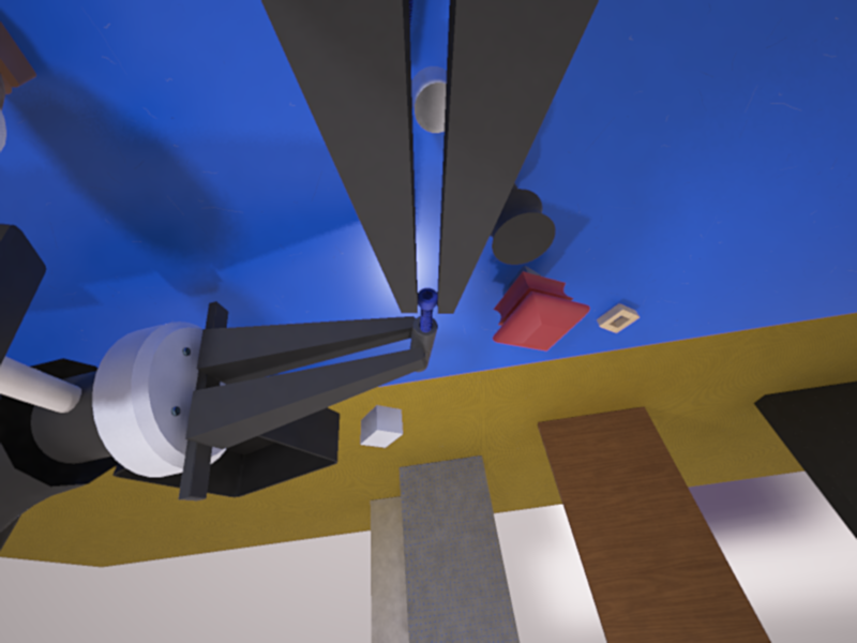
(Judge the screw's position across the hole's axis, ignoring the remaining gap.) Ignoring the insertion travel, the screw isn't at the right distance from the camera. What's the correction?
Move it farther from the camera.
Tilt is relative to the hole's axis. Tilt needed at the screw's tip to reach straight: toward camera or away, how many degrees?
Toward, 3.2°
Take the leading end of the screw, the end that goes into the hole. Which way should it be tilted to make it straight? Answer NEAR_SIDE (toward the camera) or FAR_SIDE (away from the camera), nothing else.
NEAR_SIDE
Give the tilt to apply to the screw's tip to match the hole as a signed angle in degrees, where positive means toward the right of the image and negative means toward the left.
-4.1°
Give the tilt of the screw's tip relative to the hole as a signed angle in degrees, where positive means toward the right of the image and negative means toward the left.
+4.1°
